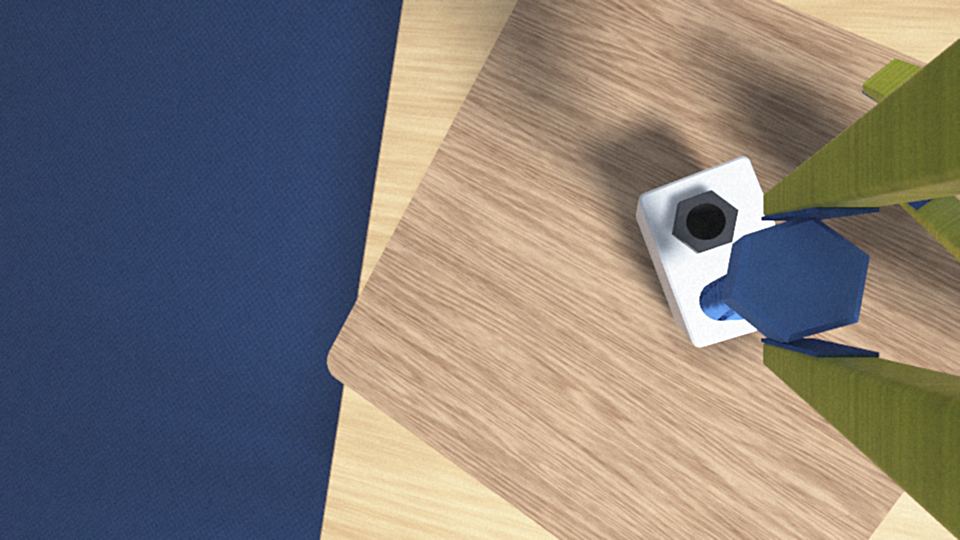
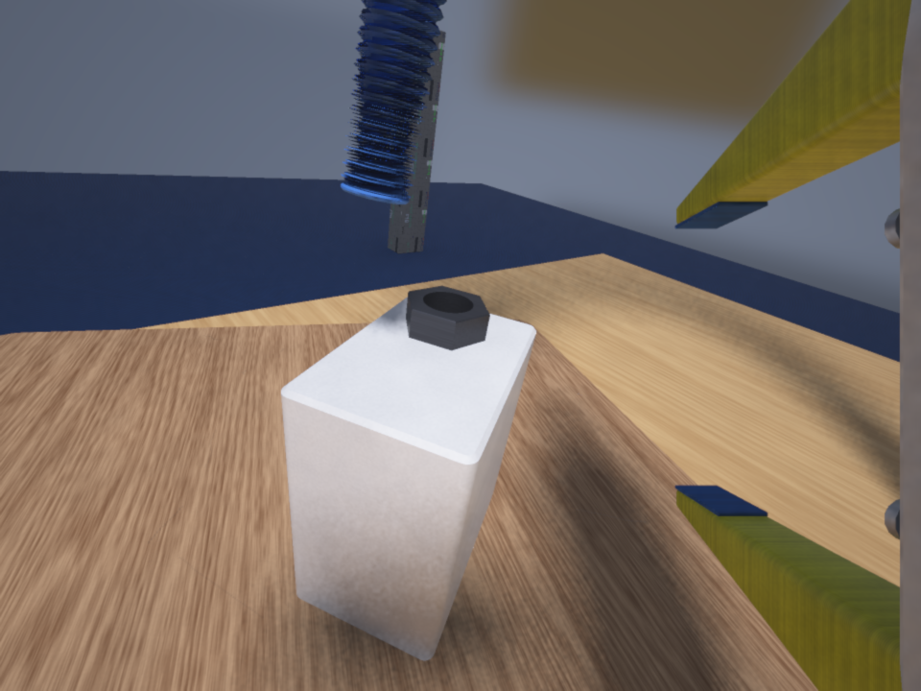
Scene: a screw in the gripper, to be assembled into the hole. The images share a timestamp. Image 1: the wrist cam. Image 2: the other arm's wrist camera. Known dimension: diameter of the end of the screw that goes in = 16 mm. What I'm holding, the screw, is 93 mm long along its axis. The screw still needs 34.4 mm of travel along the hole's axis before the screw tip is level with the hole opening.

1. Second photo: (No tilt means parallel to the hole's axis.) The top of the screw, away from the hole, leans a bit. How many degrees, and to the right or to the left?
5° to the right

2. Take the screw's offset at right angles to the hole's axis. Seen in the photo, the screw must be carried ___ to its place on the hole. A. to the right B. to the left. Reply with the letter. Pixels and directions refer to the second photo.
A

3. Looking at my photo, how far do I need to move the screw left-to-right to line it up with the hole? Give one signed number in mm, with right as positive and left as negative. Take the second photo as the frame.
+22.2 mm

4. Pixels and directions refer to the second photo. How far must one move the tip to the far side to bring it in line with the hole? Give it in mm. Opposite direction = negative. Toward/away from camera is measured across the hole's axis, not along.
24.7

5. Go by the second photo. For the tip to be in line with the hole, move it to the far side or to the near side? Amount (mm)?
far side, 24.7 mm

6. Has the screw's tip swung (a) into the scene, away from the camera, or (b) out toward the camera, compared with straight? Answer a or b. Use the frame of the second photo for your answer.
b

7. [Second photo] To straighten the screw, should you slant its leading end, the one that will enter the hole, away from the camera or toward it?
away
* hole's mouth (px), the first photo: [705, 221]
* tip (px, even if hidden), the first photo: [719, 301]
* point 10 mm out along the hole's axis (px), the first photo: [709, 219]
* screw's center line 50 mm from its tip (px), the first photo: [752, 291]
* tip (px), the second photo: [375, 196]
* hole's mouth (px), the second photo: [448, 301]
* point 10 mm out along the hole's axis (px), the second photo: [452, 272]
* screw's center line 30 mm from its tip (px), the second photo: [398, 39]
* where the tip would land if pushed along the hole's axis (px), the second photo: [368, 329]
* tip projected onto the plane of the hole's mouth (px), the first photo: [706, 296]

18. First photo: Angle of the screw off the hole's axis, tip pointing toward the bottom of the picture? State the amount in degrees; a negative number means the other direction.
7
